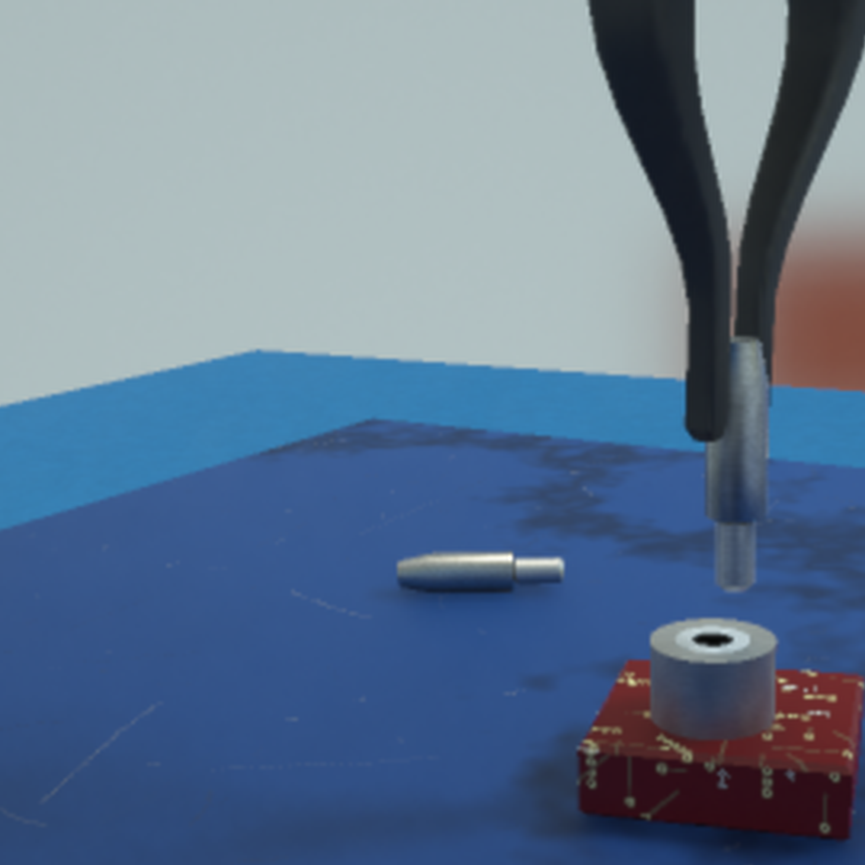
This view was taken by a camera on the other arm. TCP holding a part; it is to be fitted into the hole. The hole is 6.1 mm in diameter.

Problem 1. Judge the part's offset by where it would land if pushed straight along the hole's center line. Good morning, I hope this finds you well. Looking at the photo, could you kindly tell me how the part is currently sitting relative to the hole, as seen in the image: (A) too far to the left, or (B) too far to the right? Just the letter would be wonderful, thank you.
B
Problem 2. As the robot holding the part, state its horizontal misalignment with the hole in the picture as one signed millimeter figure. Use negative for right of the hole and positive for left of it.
-3 mm
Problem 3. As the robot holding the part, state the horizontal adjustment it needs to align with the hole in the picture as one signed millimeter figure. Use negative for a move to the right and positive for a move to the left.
+3 mm
